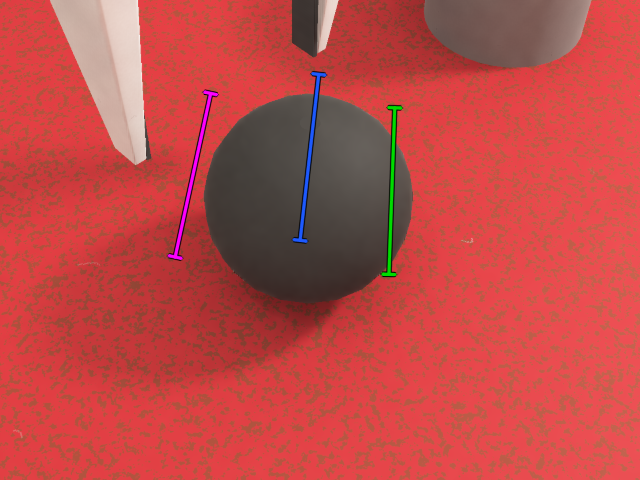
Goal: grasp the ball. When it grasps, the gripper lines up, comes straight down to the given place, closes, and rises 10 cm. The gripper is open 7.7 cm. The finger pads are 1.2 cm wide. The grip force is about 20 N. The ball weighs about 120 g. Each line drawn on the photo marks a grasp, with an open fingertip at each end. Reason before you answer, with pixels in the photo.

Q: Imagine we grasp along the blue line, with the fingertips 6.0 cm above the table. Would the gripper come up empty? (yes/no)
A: Open fingertips: (300, 240) and (318, 74)
Way in: clear.
The fingers overlap it by 1.2 cm from their tips.
They meet a corner or a slope.
That's too steep for friction to hold.
Answer: yes
